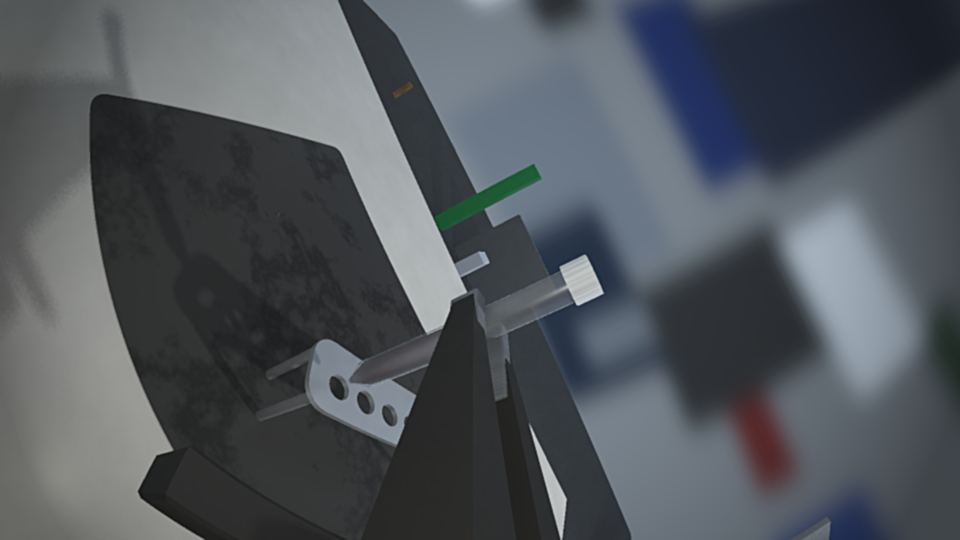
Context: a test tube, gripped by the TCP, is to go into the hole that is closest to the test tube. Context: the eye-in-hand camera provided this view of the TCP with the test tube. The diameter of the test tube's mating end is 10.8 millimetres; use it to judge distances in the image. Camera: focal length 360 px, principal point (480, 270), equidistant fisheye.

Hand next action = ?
Move the test tube 1.0 mm toward the bottom of the picture and 1.7 mm to the far side. Then guide it straight in.

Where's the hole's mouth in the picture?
(339, 387)

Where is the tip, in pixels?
(349, 380)

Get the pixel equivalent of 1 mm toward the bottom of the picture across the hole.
2.4

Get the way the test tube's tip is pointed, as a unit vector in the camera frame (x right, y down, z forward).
[-0.87, 0.43, 0.25]

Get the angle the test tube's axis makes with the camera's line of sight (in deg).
49

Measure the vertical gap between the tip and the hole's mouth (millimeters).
8.6

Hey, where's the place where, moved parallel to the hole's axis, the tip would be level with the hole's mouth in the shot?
(335, 386)

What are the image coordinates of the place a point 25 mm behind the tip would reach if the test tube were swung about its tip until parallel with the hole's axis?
(396, 361)

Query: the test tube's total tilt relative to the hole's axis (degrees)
0
